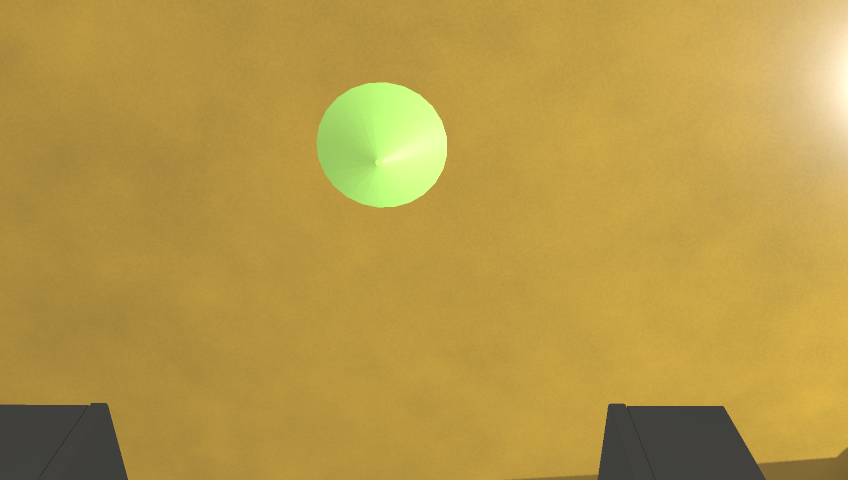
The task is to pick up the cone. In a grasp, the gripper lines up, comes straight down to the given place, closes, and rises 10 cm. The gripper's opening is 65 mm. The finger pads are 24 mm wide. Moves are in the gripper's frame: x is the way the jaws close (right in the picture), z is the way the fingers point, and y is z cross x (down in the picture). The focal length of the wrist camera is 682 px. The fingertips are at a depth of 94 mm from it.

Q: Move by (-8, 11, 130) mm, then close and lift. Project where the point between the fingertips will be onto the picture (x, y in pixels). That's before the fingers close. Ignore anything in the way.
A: (374, 188)

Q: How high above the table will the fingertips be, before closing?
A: 9 mm

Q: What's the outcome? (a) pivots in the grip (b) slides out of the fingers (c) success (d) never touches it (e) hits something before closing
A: b

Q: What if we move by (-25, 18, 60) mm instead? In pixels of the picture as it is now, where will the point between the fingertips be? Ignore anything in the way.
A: (278, 333)
